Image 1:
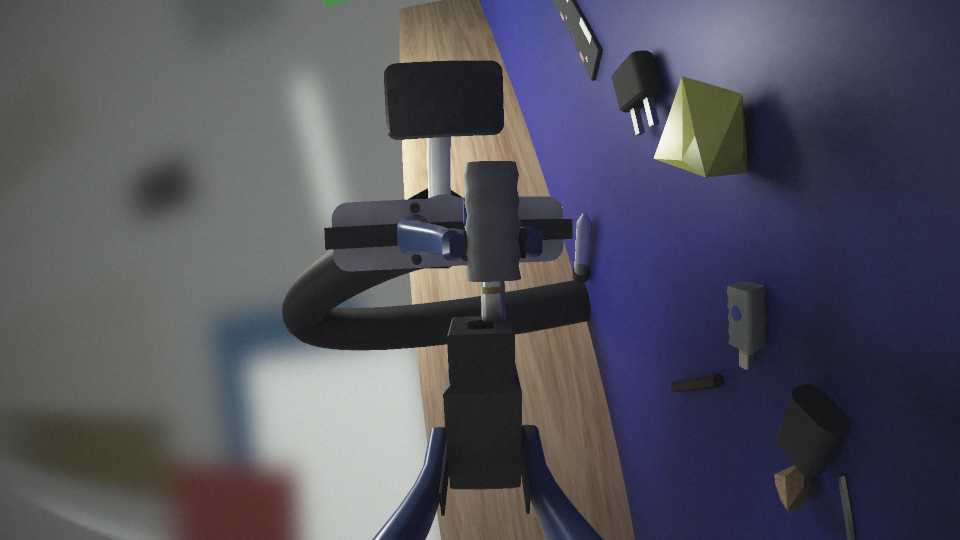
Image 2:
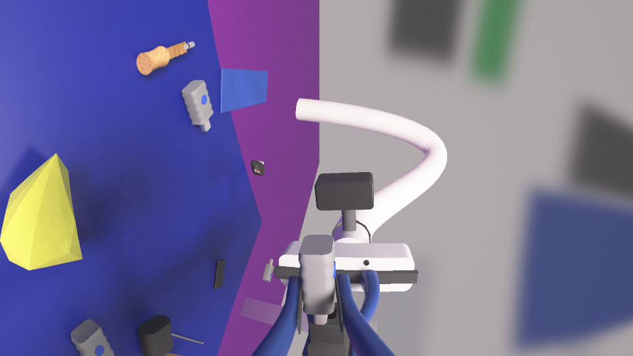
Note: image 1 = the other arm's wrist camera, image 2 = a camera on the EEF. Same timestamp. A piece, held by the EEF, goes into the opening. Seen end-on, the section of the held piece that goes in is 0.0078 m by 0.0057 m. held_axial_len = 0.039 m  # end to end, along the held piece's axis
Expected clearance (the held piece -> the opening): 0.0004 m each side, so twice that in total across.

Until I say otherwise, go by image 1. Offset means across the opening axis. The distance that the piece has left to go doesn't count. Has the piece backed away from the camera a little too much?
Yes

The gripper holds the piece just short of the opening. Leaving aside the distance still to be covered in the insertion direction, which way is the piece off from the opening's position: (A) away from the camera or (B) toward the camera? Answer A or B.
A

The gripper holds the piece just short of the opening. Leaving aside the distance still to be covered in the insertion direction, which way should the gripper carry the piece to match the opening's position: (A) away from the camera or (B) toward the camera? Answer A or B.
B

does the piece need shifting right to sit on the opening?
no
